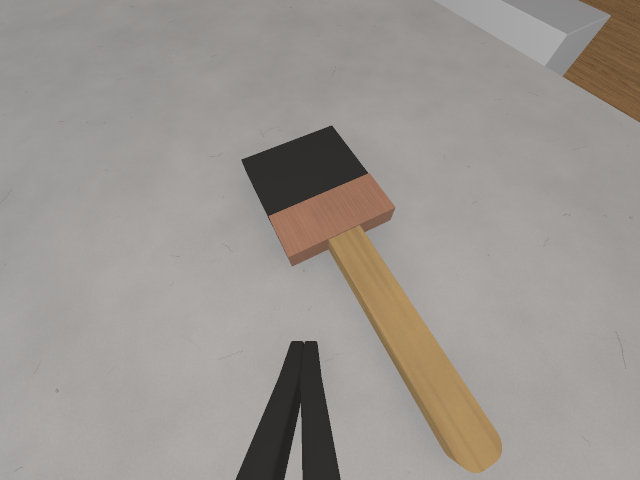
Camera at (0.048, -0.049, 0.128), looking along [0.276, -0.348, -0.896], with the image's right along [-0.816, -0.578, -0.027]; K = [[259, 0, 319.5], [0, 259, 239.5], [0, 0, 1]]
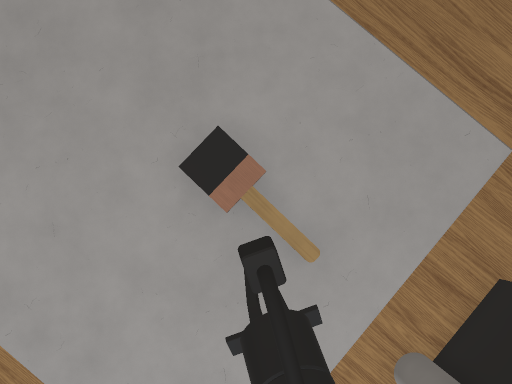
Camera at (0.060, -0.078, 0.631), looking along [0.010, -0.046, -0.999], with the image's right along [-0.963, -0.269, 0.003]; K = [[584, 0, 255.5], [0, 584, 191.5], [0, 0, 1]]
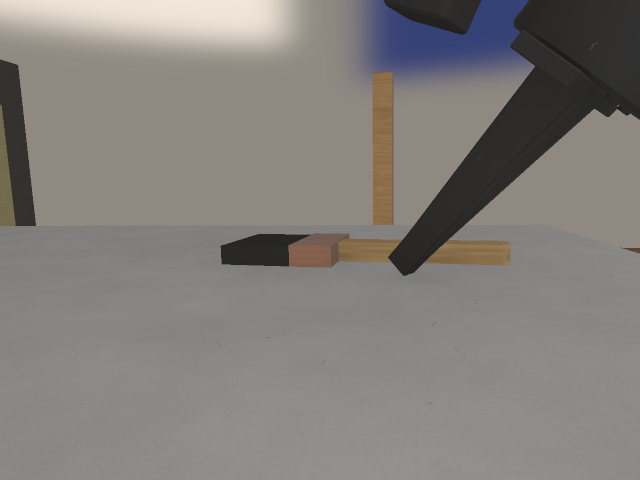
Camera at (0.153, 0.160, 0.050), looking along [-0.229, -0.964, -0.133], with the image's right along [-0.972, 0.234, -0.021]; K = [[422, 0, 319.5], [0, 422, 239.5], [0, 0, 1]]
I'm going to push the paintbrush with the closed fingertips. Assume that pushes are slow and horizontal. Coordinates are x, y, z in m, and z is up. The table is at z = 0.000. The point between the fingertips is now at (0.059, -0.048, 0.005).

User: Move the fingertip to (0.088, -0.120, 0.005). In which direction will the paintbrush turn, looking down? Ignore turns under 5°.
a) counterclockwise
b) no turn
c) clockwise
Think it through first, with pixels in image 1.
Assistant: The push goes from (304, 354) to (341, 206).
In image 1, it goes mostly up.
The center of mass is at (338, 228).
The push's line passes through the center of mass.
Pushing up, through the center of mass, slides it with almost no turn.
Answer: b
